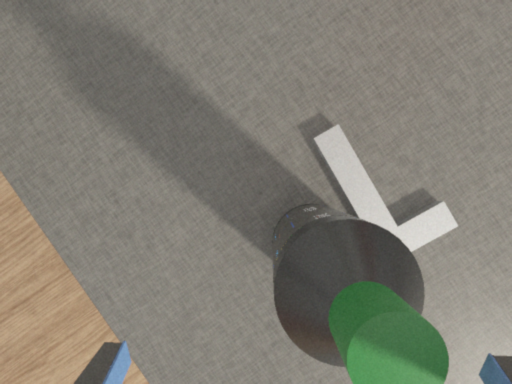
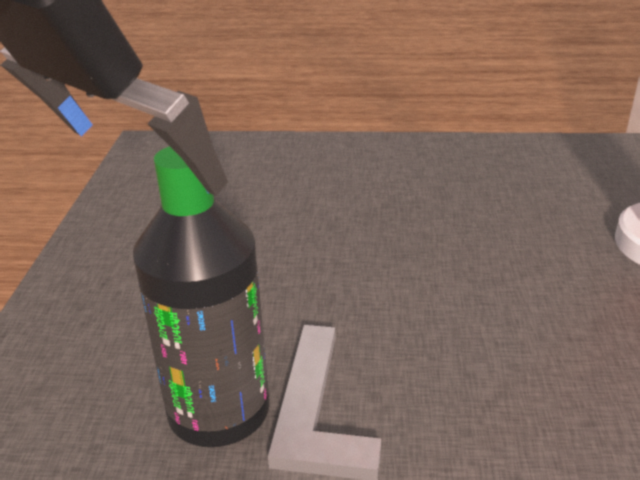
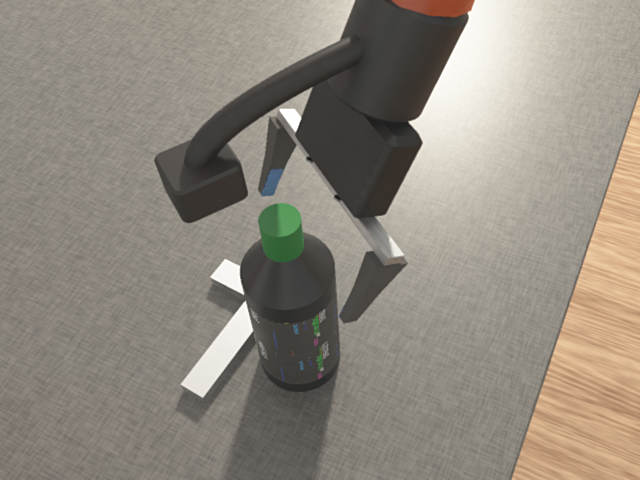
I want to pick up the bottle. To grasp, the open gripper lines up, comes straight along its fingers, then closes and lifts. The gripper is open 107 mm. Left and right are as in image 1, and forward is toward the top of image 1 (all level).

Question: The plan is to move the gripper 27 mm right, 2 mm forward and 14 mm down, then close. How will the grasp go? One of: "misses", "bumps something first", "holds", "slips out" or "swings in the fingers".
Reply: holds
